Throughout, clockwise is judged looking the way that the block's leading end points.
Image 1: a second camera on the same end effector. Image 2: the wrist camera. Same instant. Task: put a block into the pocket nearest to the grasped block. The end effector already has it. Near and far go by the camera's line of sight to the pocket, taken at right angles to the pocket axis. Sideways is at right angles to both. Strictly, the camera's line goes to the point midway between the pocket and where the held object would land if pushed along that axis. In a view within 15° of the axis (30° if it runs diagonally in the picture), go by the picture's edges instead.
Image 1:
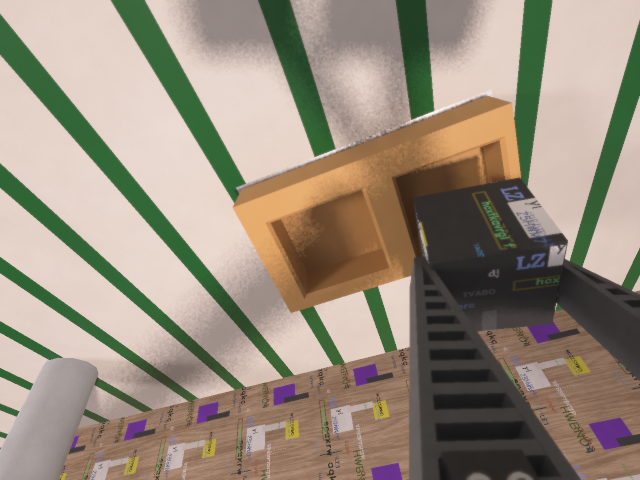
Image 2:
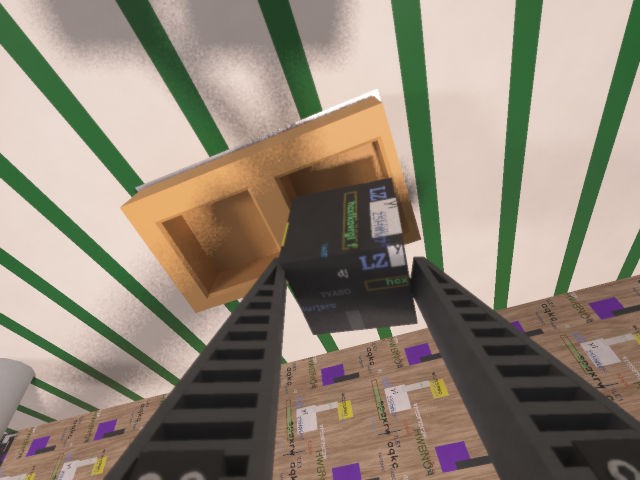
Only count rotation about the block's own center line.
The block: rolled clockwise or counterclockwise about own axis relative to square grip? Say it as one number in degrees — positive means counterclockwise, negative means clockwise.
17.4
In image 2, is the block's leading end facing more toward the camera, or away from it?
away
